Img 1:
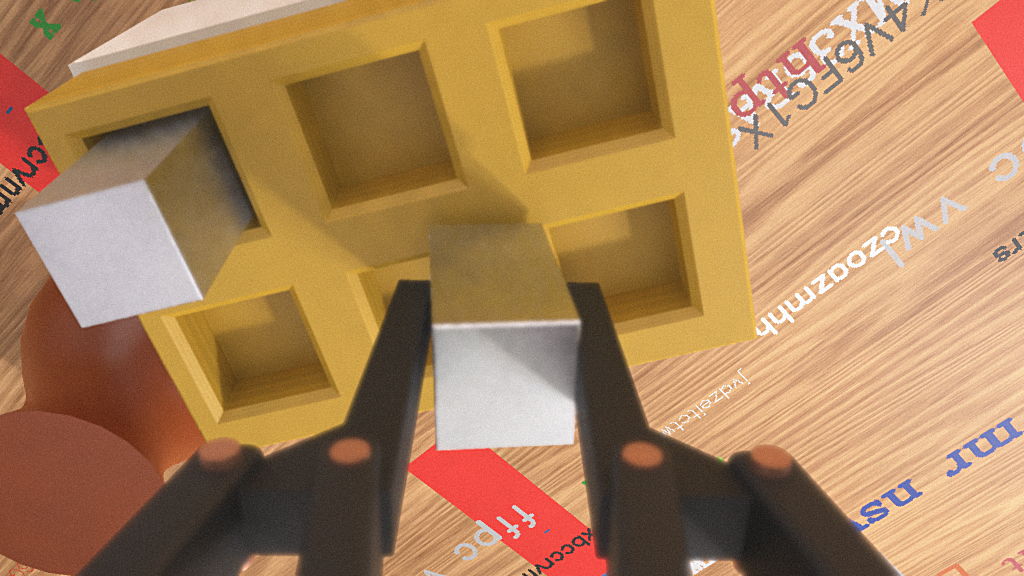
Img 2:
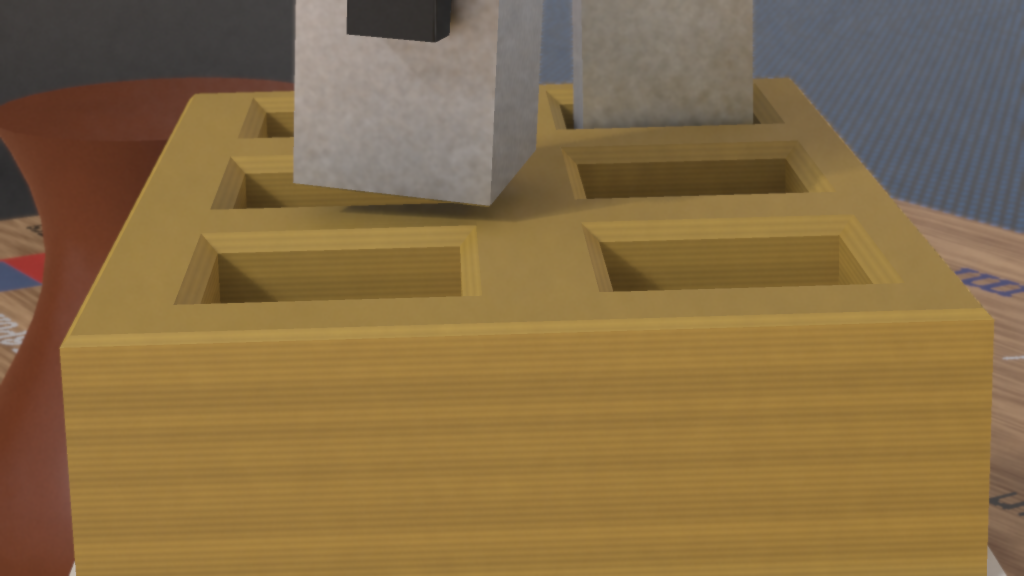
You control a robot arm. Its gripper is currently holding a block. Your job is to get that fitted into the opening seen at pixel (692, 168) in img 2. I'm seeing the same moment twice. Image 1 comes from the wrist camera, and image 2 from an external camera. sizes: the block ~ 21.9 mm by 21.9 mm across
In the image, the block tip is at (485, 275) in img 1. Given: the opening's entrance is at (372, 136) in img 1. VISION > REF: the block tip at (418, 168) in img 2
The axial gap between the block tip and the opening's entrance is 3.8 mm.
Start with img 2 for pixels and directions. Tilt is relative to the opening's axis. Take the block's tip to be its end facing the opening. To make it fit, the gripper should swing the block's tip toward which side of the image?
Right
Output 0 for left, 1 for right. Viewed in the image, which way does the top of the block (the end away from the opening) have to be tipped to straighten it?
0
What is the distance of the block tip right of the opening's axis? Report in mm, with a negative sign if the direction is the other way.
-31
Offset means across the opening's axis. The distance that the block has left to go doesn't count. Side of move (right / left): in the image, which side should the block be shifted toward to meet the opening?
Right
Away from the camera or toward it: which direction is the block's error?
Toward the camera.
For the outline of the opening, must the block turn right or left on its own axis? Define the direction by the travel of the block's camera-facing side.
right
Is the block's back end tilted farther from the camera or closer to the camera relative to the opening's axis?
closer
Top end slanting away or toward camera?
toward
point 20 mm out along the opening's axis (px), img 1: (358, 175)
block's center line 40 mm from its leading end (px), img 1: (503, 375)
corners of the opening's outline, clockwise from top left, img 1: (282, 87), (417, 52), (457, 182), (330, 213)
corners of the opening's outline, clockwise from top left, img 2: (576, 149), (785, 143), (817, 188), (589, 195)
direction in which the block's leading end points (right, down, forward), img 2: [-0.04, 0.94, 0.34]
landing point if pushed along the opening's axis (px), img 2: (419, 201)
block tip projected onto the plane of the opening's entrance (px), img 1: (485, 266)
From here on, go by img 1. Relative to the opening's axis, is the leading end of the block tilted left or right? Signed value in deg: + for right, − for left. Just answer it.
-3.4
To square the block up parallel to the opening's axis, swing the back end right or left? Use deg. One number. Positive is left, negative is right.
3.4
